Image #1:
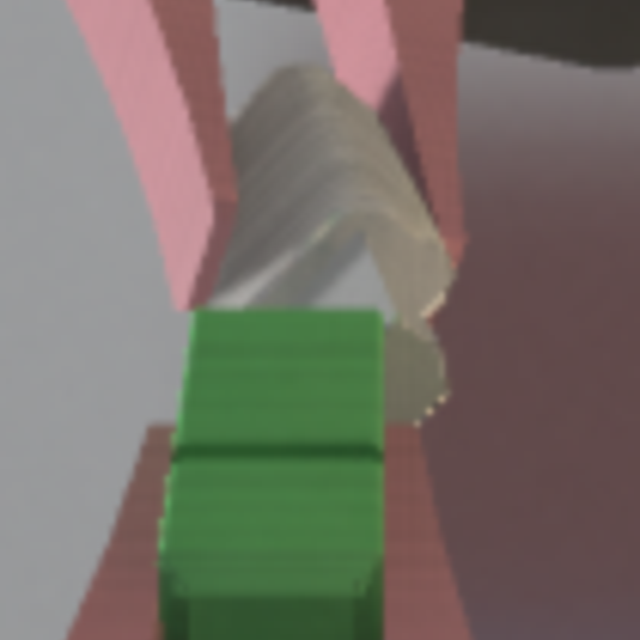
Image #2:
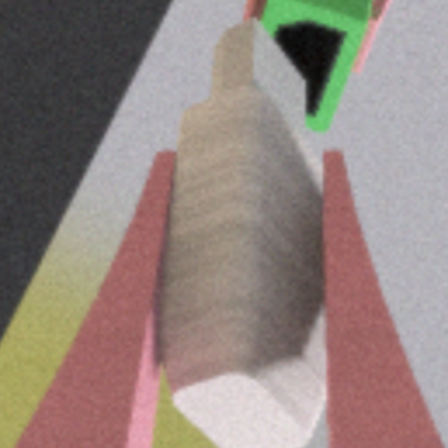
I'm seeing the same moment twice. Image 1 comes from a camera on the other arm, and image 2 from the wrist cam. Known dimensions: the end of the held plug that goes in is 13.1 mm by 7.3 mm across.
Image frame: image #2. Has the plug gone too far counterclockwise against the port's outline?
Yes
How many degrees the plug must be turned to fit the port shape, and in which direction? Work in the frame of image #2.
45° clockwise
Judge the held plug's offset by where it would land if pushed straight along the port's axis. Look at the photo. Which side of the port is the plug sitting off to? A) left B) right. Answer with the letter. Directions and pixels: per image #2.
A
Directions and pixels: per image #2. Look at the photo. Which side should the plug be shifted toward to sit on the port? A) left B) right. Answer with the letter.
B
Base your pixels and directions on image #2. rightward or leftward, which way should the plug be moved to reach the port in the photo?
rightward
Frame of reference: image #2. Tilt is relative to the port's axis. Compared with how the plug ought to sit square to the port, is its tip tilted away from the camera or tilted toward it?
Toward it
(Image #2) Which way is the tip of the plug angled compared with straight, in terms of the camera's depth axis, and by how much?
Toward the camera, 6°
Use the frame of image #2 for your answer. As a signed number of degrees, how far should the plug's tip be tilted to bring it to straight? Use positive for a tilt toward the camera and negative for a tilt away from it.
-6°
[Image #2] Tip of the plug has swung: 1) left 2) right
1
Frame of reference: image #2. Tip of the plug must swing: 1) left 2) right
2
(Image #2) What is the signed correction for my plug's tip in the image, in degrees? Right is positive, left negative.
10°
